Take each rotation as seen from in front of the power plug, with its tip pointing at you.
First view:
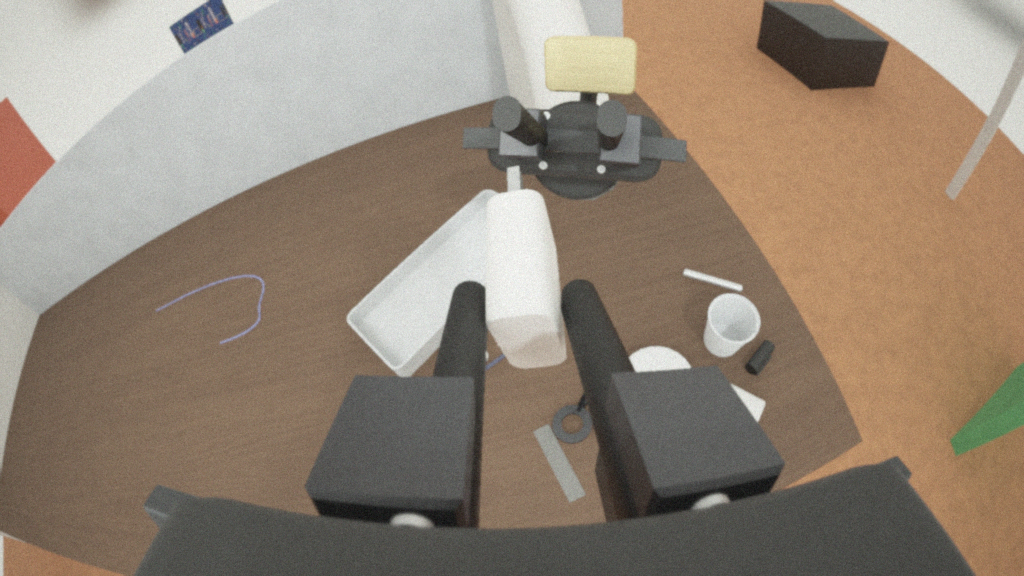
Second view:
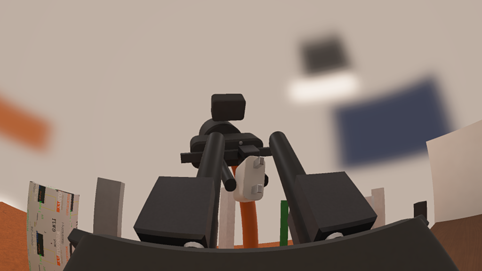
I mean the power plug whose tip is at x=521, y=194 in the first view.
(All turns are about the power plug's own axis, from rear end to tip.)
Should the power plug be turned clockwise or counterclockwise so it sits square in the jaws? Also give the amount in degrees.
Counterclockwise, 13.8°
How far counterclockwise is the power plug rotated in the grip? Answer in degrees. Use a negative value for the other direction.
-13.8
